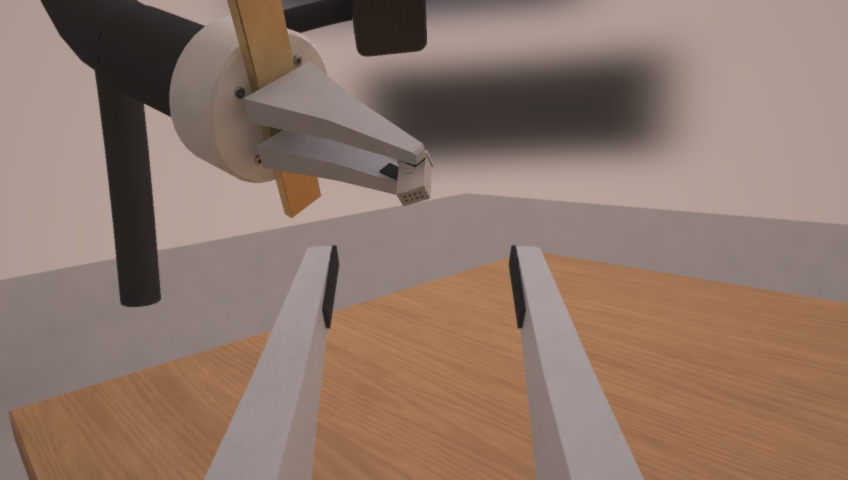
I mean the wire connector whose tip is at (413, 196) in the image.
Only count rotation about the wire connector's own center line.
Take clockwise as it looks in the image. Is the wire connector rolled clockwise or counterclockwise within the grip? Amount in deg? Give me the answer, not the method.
20° counterclockwise
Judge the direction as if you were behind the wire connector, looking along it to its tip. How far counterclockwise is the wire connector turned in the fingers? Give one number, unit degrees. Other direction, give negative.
-20
